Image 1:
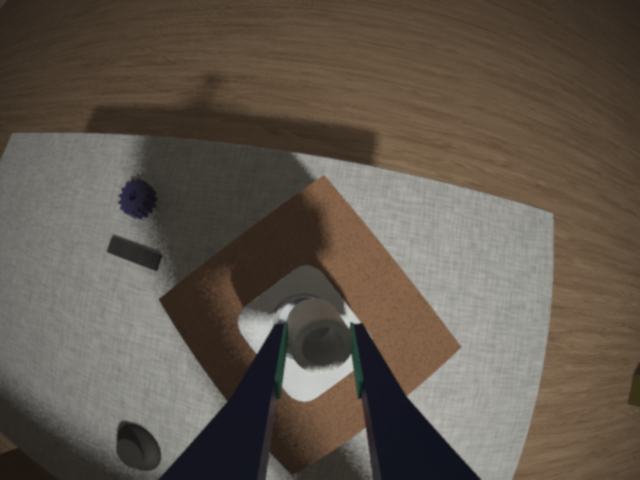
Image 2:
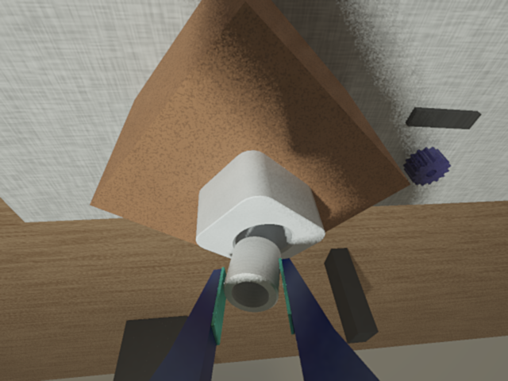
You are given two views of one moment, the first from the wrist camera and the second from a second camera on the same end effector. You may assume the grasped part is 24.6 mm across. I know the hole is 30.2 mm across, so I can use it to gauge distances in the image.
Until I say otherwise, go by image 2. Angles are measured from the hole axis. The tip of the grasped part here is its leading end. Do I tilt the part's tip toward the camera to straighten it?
Yes.

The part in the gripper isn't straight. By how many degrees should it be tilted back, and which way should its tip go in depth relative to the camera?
18.6°, tip toward the camera

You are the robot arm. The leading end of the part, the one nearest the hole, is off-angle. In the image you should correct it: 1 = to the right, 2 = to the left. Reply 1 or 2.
2

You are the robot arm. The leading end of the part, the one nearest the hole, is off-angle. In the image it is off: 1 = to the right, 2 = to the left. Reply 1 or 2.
1

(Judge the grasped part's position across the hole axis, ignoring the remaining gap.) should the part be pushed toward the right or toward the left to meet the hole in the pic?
toward the right

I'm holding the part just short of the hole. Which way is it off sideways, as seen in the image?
Left.

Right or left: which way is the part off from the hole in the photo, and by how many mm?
Left, 4 mm

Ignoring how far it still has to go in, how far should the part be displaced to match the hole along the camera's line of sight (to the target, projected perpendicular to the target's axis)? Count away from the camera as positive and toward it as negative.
-2 mm
